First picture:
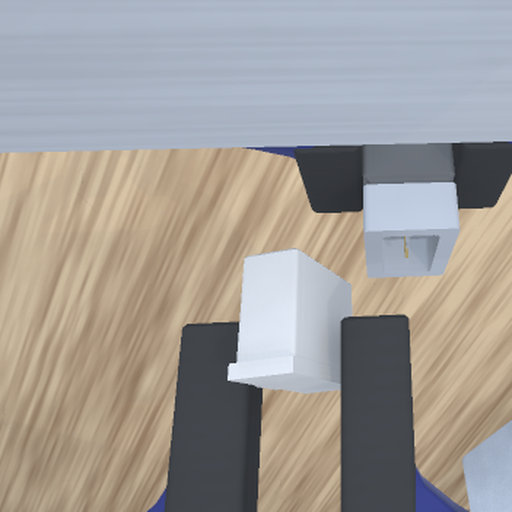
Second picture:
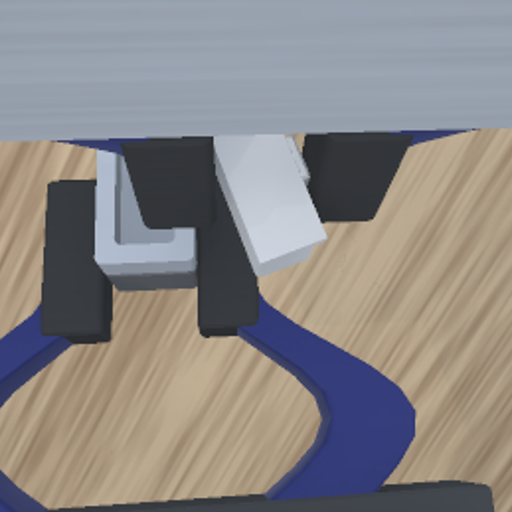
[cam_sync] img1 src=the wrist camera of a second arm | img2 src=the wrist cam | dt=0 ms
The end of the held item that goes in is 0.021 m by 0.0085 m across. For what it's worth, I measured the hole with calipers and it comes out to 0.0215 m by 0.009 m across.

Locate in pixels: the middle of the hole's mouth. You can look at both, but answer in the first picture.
[408, 256]

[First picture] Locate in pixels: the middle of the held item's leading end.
[302, 271]

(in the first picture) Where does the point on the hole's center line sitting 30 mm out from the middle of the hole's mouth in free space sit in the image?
[418, 454]

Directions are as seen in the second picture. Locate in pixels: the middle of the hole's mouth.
[144, 175]

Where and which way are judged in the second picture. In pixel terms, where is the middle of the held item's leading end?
[258, 203]

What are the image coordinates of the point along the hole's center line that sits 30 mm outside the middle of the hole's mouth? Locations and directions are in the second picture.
[117, 91]

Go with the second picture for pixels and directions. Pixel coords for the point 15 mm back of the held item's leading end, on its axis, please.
[260, 172]

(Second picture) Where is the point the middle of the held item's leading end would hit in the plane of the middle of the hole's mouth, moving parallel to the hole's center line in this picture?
[257, 210]

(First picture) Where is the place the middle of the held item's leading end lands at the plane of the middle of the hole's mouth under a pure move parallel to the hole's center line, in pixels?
[303, 248]

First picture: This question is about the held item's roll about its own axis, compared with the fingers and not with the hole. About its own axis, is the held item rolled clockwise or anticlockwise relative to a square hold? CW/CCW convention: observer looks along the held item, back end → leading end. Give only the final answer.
anticlockwise

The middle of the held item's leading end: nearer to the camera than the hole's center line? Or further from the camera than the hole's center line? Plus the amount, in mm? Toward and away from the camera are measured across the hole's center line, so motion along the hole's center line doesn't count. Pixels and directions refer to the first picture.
nearer, 6 mm

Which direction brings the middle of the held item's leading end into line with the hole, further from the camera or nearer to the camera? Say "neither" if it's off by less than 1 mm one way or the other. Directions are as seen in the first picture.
further

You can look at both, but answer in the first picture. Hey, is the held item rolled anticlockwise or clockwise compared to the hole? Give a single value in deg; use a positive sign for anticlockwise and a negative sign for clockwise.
18.6

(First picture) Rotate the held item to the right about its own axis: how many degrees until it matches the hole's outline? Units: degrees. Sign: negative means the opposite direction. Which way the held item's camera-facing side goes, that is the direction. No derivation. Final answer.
18.6

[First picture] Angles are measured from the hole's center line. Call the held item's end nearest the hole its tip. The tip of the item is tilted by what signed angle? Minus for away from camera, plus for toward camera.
-1.9°

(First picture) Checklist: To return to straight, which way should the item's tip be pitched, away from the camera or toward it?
The tip should be pitched 1.9° toward the camera.
